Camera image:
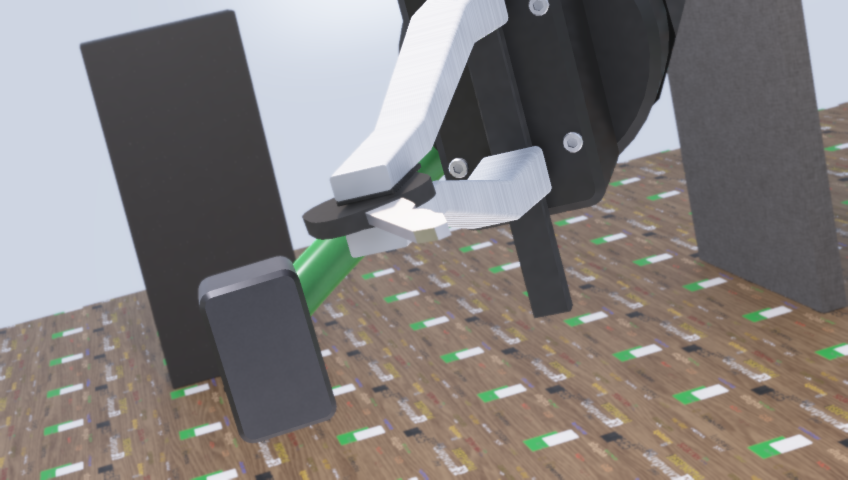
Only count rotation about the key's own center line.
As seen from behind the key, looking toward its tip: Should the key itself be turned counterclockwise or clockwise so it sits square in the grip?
counterclockwise
